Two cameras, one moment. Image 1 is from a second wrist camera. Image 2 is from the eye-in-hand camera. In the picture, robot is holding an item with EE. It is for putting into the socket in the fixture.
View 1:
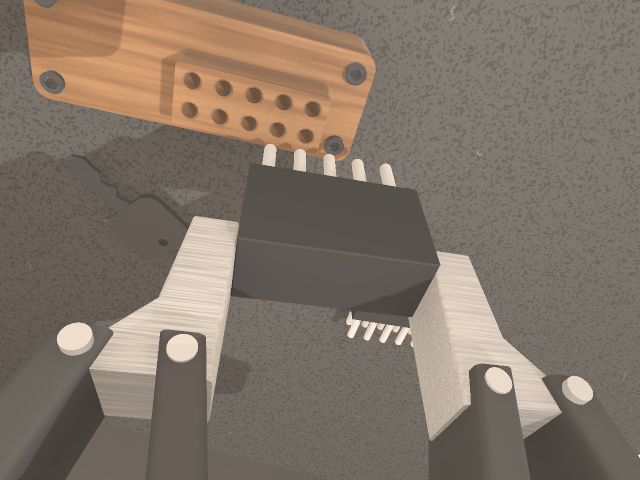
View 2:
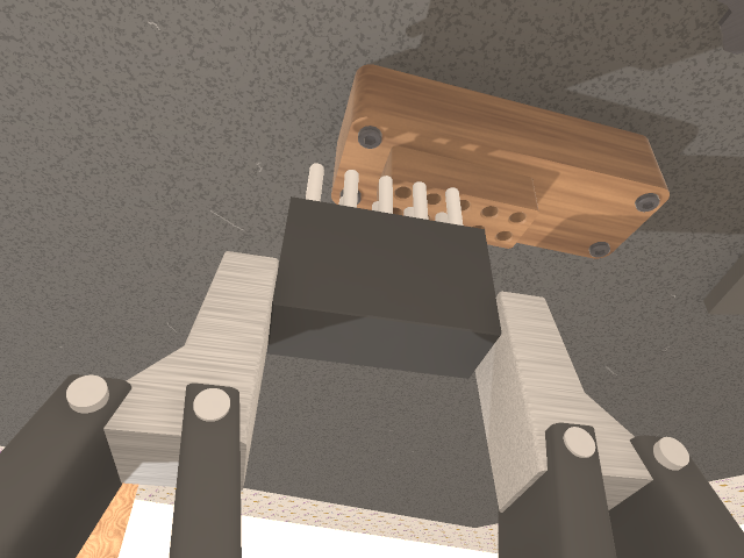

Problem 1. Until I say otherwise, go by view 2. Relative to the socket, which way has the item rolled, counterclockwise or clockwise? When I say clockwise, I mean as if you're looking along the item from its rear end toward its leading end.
Counterclockwise

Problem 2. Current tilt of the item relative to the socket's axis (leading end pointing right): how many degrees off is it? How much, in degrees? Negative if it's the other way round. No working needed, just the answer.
-1

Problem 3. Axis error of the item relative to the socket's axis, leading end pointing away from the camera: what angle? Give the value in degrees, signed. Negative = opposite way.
+4

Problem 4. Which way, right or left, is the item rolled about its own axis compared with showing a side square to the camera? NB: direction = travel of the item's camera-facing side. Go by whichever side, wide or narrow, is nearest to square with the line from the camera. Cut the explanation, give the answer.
Right

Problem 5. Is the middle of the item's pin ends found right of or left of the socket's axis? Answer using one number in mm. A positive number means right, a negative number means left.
-18.4

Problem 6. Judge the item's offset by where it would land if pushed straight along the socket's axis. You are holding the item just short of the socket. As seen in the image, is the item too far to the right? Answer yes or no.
No

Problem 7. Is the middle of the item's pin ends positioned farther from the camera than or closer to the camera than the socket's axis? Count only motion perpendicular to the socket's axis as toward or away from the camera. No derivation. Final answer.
Closer

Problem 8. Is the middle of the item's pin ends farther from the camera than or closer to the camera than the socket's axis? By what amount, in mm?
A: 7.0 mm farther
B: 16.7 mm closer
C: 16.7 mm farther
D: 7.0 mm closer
B
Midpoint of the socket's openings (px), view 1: [251, 110]
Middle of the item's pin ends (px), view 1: [325, 171]
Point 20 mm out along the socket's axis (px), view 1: [244, 142]
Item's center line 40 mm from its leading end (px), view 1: [332, 274]
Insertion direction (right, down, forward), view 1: [-0.04, -0.60, 0.80]
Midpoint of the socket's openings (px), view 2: [456, 216]
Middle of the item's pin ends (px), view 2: [382, 193]
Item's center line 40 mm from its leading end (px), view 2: [380, 336]
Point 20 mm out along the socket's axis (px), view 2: [460, 277]
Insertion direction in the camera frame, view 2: [0.04, -0.82, 0.57]
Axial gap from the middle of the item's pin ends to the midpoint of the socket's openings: 7.0 mm
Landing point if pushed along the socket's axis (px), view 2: [382, 173]
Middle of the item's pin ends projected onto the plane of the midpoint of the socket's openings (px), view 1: [324, 159]
